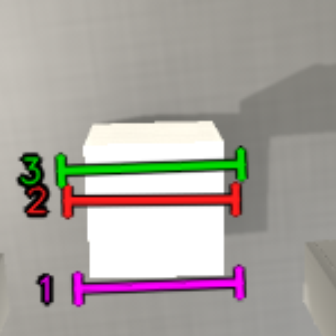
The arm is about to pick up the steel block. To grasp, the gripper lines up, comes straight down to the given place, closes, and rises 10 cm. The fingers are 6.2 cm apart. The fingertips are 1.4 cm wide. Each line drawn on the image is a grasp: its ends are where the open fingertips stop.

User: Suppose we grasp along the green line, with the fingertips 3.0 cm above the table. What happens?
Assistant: It's held firmly, and lifts cleanly.
